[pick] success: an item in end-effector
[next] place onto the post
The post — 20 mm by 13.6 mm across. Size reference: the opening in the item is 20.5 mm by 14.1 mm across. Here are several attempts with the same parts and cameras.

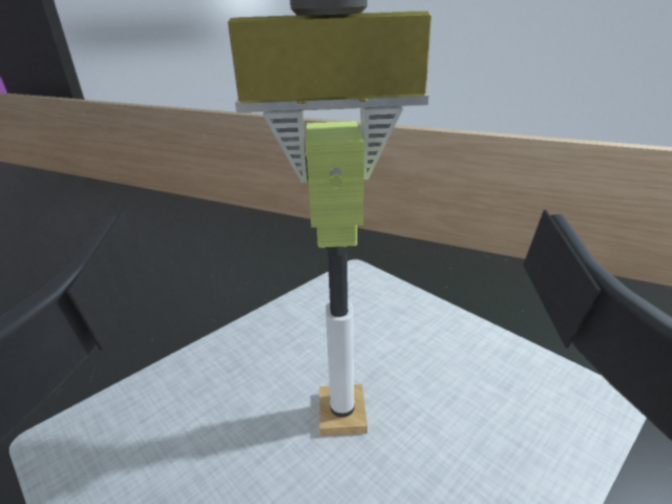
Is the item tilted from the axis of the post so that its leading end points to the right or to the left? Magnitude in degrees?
0°
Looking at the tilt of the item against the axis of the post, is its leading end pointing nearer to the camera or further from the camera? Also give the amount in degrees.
0°
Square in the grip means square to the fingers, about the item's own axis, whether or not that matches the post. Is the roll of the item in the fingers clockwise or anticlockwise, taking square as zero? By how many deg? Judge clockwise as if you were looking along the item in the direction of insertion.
0°
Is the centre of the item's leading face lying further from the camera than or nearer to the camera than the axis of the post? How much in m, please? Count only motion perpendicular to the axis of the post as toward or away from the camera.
0.0000 m
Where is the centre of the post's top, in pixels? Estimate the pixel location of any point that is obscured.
(336,248)
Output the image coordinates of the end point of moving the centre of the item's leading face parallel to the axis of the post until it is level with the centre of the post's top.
(336,248)

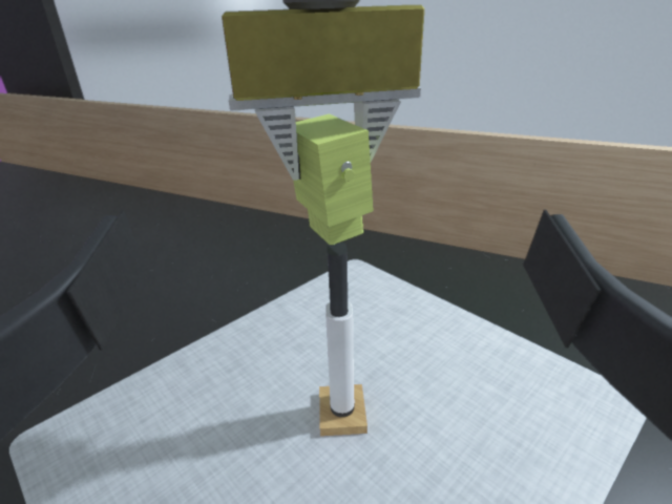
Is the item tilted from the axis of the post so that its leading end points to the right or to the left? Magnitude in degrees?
4° right
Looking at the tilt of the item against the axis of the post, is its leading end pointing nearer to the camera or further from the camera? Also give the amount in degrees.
4° further
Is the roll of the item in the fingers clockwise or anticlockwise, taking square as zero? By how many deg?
17° anticlockwise
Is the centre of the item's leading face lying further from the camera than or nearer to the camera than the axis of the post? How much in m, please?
0.0028 m further
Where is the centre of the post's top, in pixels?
(336,248)
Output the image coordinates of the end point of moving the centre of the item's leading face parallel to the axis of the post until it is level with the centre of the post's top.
(336,246)

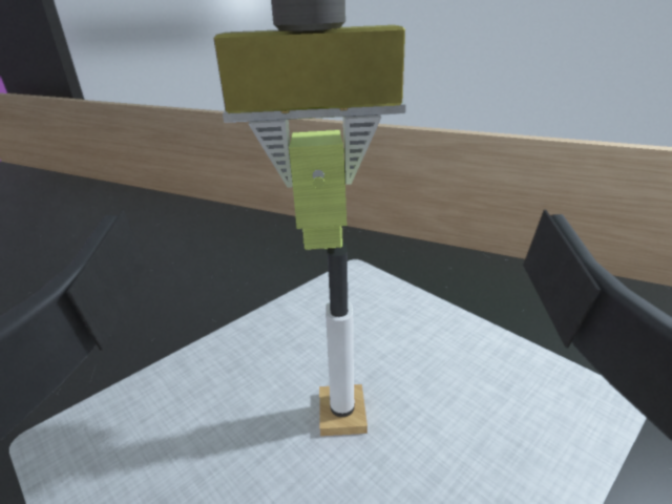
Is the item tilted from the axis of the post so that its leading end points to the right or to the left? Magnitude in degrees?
1° right
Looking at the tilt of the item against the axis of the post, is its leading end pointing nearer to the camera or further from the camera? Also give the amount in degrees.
4° nearer
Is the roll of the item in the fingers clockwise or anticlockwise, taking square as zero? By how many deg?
0°
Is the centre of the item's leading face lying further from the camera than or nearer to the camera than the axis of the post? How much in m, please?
0.0088 m further
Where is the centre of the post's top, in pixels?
(336,248)
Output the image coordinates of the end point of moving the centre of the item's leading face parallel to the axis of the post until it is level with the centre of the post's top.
(323,243)
